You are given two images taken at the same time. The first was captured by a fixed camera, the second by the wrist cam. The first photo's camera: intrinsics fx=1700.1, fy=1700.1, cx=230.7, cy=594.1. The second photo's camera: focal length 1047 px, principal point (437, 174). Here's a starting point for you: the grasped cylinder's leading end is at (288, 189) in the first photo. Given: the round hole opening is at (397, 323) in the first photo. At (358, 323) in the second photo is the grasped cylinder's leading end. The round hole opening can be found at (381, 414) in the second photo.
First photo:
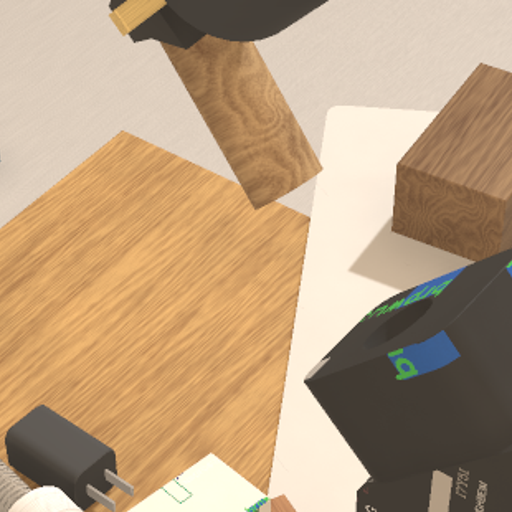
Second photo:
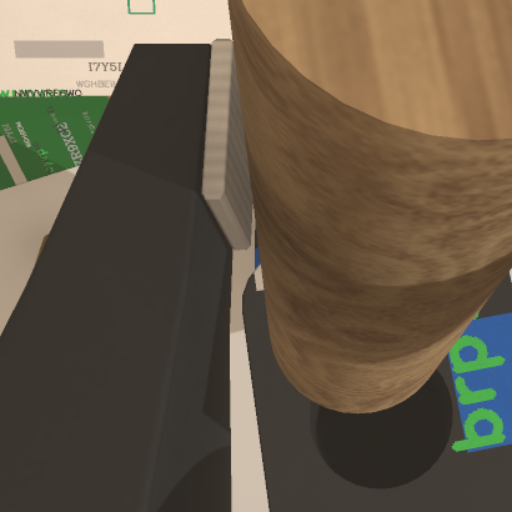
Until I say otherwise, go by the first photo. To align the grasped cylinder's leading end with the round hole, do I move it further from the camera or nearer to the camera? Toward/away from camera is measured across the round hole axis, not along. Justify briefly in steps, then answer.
Tip at (288, 189), round hole at (397, 323)
Gap along the axis ≈ 64.4 mm
Pushed straight in, it lands at (384, 329)
Its miss has a component of 2.8 px further from the camera
Scale that way ≈ 0.58 px/mm
Offset = 2.8 / 0.58 = 4.8 mm
Final answer: Nearer

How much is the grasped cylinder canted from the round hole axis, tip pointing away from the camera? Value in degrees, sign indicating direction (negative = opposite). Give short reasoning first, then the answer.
If it were straight, the grasped cylinder would be seen about 83° from end-on
It's seen about 86° from end-on
Its tail end leans 86 - 83 = 3° further from the camera, so its tip points nearer to the camera
Final answer: -3

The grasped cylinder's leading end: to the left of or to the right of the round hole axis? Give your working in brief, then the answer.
Tip at (288, 189), round hole at (397, 323)
Gap along the axis ≈ 64.4 mm
Pushed straight in, it lands at (384, 329)
Its miss has a component of 13.8 px to the left
Scale that way ≈ 2.67 px/mm
Offset = 13.8 / 2.67 = 5.2 mm
Final answer: Left
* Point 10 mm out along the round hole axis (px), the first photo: (383, 302)
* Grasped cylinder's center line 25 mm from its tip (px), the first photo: (255, 128)
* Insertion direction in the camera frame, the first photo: [0.58, 0.76, 0.29]
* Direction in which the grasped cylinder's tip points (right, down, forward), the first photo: [0.50, 0.82, 0.26]
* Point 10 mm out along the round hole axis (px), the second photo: (380, 408)
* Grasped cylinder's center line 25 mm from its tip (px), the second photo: (368, 287)
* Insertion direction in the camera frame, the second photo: [-0.02, 0.34, 0.94]
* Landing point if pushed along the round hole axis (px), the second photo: (372, 383)

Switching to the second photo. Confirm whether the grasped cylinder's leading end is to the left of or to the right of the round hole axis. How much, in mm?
2.2 mm left

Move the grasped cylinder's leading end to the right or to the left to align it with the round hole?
Right
